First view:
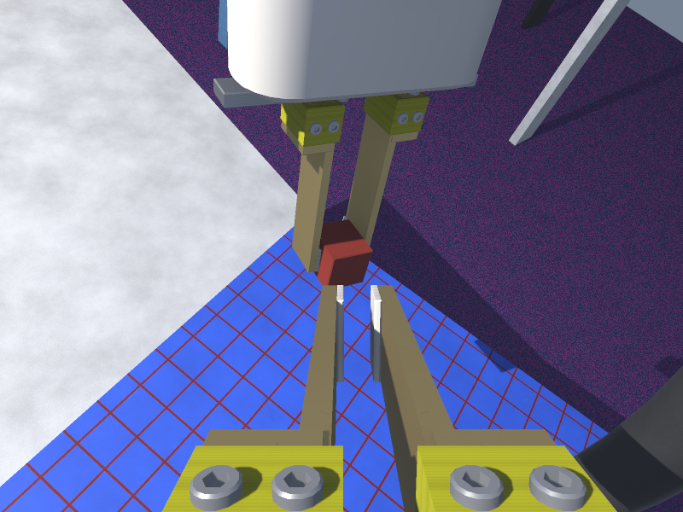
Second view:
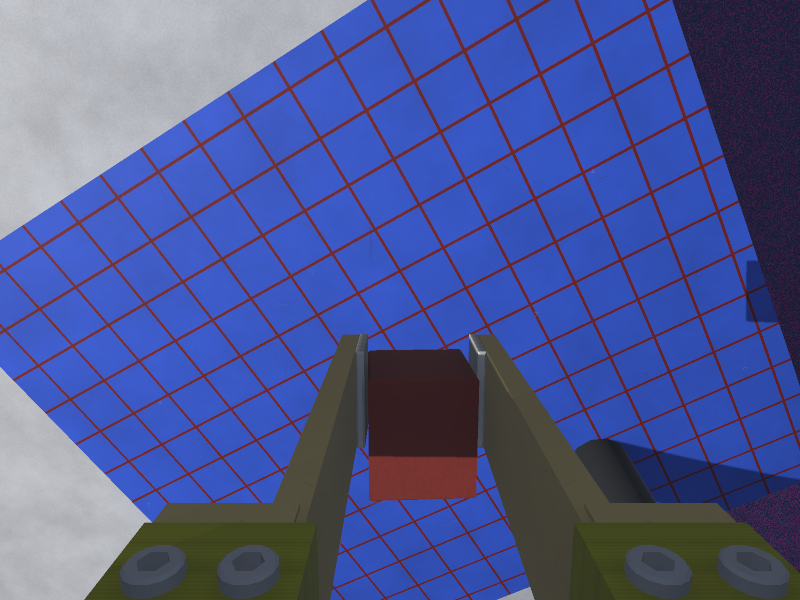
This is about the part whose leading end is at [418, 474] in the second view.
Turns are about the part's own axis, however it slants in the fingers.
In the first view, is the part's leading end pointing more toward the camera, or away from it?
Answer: Toward
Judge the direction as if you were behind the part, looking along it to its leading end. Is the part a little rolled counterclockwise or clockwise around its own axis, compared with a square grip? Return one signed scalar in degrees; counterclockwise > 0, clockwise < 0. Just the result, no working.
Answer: 3
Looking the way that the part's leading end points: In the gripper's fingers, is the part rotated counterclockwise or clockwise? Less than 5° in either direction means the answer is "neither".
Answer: neither
